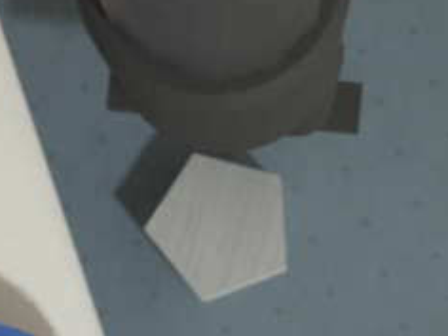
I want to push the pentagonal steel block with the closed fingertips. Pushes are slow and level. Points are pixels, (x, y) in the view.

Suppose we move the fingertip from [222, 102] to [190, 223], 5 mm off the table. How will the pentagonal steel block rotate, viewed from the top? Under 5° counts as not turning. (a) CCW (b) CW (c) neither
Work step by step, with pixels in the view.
In the view, it goes mostly down.
The center of mass is at [223, 228].
The push's line passes left of the center of mass.
Pushing down, left of the center of mass, turns it counterclockwise.
Answer: a
